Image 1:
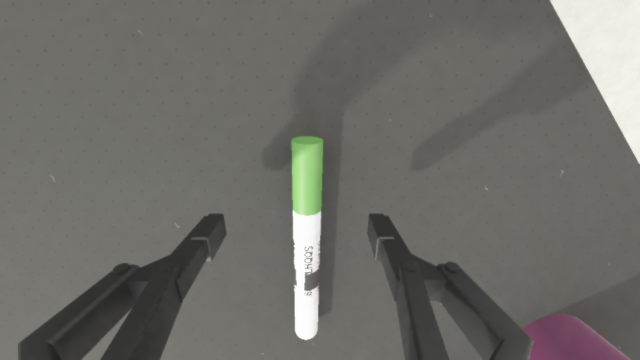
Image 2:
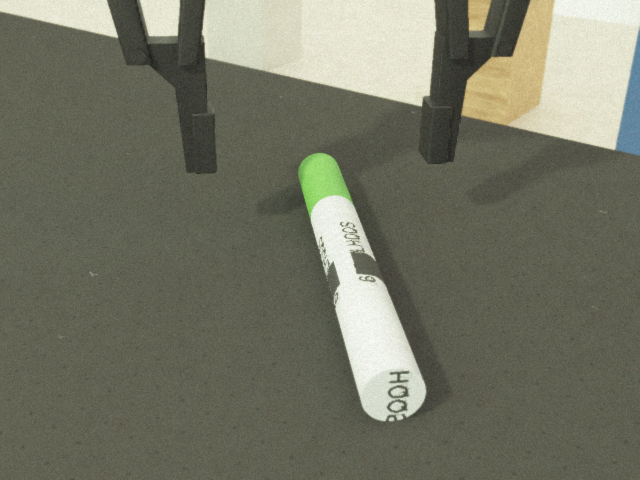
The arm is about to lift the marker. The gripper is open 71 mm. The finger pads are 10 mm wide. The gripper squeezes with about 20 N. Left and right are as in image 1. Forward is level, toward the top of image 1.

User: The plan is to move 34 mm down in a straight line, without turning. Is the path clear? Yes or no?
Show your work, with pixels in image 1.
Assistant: Path of the gripper's tip: (296, 223) to (300, 193)
Height above the table: 28 mm to -6 mm
After 28 mm, a finger hits the table at (228, 189).
Answer: No
